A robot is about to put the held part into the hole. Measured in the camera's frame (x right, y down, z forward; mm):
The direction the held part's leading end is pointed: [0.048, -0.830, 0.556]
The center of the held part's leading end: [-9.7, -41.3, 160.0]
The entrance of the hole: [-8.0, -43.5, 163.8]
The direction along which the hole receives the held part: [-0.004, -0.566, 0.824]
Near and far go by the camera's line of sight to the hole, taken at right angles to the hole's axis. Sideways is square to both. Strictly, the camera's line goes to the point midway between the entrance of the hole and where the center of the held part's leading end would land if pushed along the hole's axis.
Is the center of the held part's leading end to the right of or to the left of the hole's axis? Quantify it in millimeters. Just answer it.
Left, 1.7 mm
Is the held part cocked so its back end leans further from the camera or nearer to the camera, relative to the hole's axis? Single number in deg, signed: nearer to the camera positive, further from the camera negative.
-21.9
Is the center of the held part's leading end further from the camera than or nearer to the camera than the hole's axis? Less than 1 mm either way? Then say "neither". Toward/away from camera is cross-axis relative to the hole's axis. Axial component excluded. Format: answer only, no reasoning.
neither
